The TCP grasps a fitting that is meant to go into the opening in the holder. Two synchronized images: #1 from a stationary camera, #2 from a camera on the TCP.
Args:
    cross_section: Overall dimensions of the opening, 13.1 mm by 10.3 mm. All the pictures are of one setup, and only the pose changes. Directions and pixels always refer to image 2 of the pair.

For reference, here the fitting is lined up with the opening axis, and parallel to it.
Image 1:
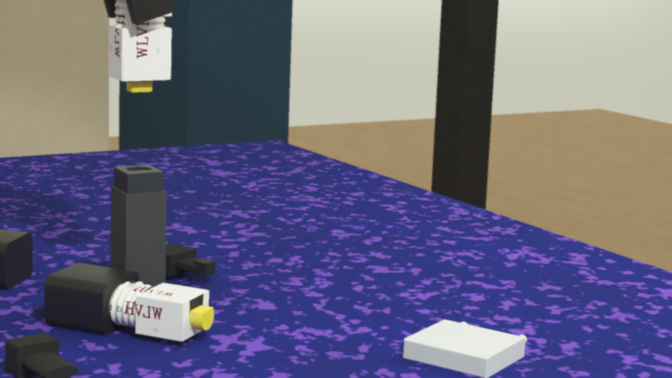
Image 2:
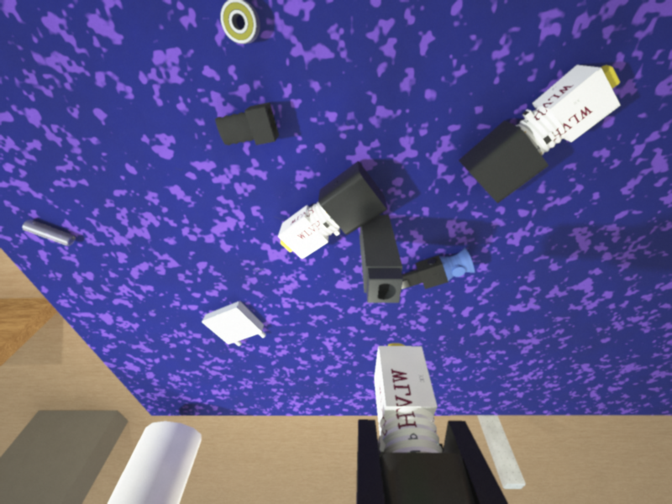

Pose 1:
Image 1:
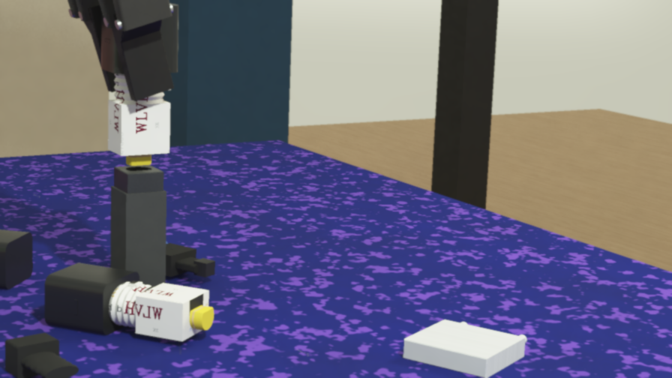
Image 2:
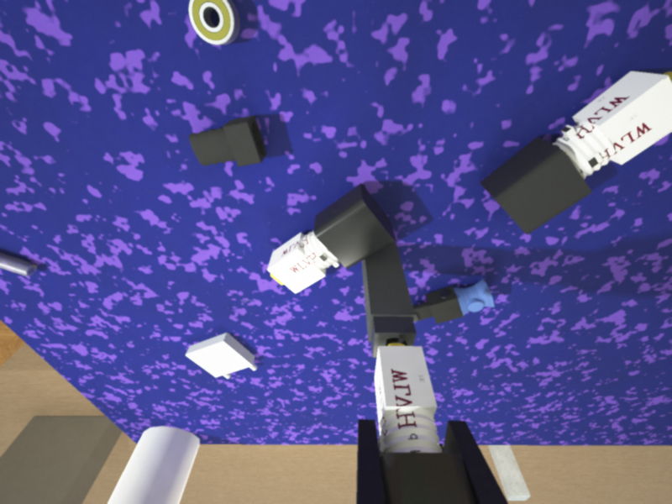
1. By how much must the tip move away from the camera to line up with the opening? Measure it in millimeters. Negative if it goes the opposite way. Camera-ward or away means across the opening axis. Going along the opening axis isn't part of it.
0
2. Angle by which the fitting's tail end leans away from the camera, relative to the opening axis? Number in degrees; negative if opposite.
0
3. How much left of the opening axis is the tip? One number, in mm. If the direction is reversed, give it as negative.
0
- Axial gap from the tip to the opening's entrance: 3 mm

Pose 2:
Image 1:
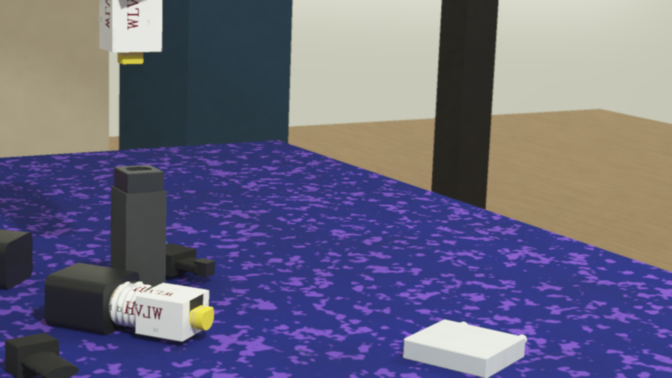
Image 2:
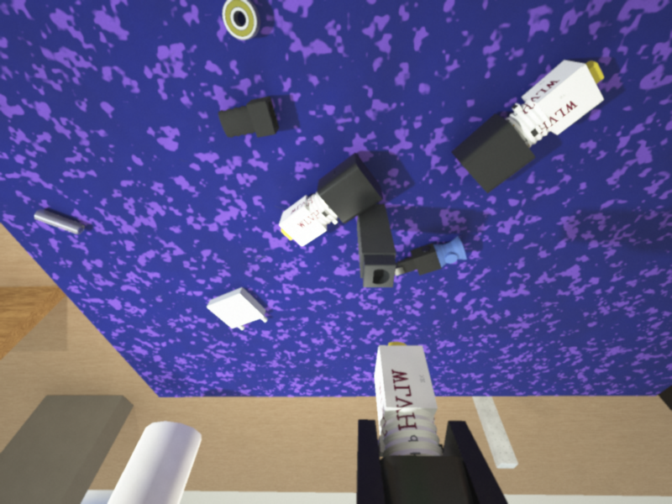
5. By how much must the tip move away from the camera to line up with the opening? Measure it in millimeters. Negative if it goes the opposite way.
4
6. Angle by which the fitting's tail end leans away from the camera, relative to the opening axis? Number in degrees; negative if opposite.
0
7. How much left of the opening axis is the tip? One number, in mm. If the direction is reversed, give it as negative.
-2
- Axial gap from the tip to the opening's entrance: 53 mm
